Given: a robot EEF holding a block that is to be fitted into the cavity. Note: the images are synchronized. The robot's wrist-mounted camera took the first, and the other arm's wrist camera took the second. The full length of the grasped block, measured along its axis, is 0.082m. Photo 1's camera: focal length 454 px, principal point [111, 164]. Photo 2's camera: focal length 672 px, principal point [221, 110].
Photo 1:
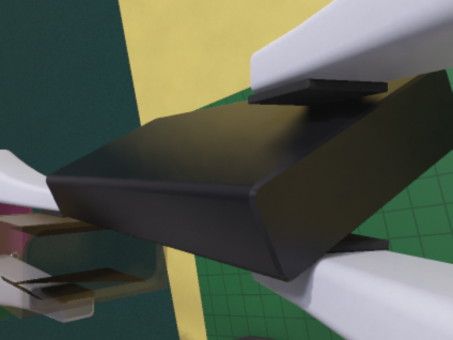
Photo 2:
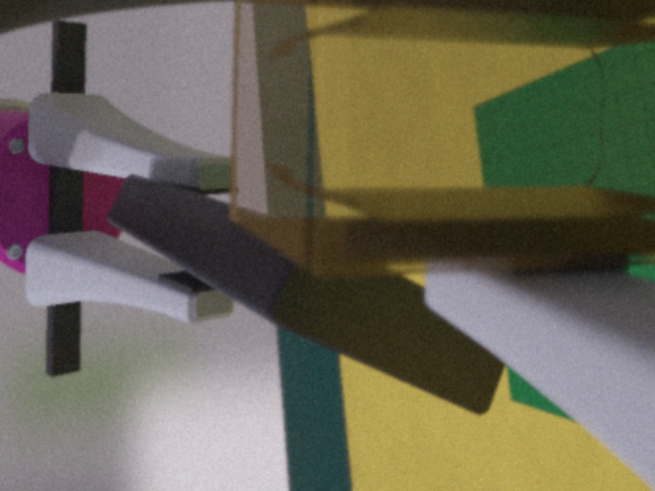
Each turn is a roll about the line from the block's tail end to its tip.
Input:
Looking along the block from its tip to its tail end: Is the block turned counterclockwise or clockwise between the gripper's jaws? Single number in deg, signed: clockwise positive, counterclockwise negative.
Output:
+26.4
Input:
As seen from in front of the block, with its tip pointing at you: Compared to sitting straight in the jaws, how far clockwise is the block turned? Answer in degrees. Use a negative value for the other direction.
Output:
+26.4
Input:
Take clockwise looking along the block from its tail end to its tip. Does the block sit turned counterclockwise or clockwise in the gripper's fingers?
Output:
counterclockwise
